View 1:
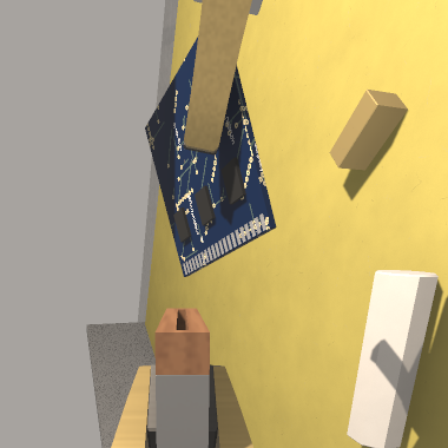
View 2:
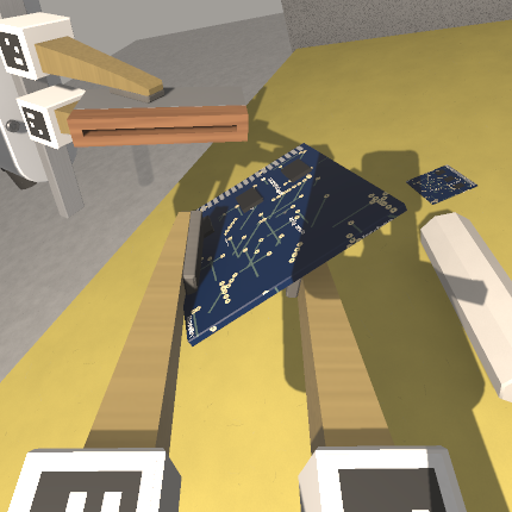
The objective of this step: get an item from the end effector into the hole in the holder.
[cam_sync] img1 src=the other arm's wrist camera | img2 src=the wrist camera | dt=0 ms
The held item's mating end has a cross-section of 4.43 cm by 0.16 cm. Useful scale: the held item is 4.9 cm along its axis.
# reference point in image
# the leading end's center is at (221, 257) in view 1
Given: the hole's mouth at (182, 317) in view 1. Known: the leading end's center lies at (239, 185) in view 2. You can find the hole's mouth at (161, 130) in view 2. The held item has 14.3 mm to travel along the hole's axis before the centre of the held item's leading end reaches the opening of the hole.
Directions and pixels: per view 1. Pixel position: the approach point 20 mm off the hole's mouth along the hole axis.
(182, 224)
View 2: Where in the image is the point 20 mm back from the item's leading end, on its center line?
(257, 211)
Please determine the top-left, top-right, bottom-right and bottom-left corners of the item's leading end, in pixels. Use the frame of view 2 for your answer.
(173, 223), (302, 143), (304, 147), (176, 227)
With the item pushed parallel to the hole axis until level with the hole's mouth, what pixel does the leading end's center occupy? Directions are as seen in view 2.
(236, 160)
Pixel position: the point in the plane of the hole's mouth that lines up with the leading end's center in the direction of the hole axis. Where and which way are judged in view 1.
(220, 309)
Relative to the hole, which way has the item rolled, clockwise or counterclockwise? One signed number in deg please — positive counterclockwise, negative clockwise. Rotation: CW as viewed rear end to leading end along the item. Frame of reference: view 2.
28
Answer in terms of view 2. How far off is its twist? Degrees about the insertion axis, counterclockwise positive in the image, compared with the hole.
+28
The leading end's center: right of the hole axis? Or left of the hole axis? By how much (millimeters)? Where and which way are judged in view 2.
22.7 mm right
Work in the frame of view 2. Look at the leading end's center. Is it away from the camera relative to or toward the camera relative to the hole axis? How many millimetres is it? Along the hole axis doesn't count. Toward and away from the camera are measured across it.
9.6 mm away
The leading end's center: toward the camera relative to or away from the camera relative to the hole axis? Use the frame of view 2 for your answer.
Away
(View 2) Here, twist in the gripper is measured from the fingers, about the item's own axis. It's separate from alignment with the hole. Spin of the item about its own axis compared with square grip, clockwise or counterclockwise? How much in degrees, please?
30 deg counterclockwise
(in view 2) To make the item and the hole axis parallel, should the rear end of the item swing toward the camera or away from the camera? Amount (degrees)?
15 deg away
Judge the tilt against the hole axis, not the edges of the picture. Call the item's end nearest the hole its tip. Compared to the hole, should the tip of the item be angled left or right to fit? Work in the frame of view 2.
Right.
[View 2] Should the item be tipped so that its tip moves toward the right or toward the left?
Its tip should move toward the right.
